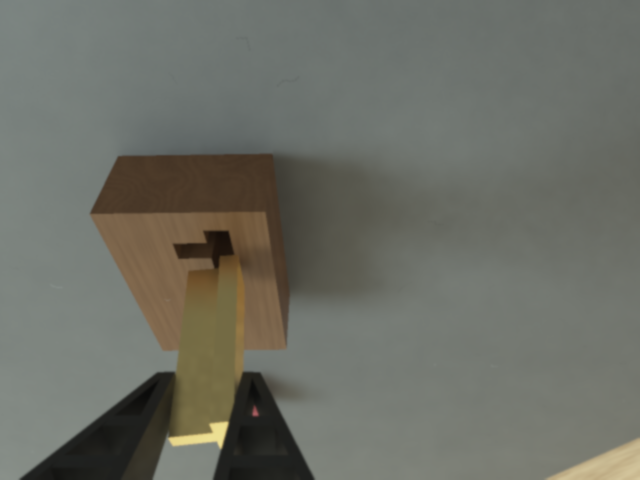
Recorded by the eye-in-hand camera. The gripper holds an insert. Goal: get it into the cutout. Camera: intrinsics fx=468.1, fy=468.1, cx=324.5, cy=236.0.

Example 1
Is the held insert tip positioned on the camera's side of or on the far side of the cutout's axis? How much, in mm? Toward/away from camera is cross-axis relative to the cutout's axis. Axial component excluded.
4 mm to the far side

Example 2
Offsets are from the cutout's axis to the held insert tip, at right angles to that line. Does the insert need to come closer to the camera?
Yes.

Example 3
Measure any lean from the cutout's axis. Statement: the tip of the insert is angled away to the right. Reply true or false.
false

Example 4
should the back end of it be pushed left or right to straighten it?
left

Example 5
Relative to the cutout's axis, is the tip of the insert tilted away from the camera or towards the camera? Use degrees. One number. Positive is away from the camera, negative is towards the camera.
+2

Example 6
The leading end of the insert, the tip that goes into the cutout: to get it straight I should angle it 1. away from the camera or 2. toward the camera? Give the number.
2

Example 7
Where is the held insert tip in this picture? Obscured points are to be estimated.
[215, 273]

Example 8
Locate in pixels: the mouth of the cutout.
[204, 250]

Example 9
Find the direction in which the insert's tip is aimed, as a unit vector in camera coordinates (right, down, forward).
[-0.11, -0.72, 0.69]

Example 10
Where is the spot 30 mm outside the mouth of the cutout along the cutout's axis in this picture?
[183, 340]

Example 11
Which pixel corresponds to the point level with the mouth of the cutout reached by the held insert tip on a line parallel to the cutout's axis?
[218, 262]
